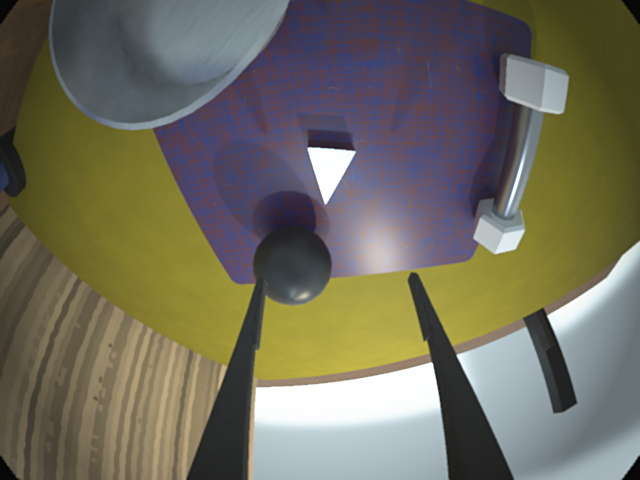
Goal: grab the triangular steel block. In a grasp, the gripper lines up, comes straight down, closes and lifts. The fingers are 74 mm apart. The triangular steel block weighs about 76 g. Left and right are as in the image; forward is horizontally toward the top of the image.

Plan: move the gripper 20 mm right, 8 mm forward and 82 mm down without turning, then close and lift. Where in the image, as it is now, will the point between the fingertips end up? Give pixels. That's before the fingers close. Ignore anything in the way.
(358, 179)

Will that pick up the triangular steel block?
Yes.
